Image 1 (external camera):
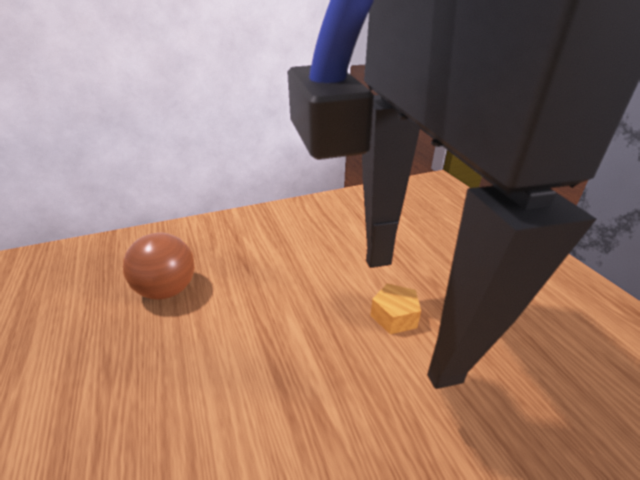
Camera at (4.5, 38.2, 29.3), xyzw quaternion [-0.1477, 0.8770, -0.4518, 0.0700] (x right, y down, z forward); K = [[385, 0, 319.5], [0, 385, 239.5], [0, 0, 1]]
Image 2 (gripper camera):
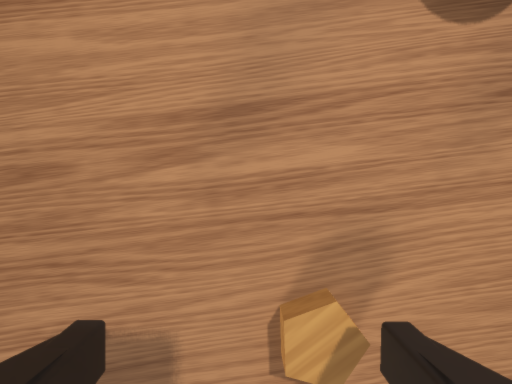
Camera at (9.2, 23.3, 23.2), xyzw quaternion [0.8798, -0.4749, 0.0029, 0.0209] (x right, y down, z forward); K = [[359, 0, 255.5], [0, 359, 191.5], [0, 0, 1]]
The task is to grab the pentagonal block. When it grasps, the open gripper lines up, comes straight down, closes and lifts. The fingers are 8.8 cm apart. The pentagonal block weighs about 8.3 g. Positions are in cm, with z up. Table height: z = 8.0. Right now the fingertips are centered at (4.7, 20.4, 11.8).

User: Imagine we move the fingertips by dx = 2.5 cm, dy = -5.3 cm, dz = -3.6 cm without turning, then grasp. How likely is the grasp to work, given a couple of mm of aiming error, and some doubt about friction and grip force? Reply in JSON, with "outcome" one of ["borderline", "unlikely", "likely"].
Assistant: {"outcome": "borderline"}

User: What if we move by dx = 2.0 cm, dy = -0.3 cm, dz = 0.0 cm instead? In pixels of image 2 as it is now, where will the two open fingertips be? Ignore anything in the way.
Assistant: (149, 298) and (423, 300)
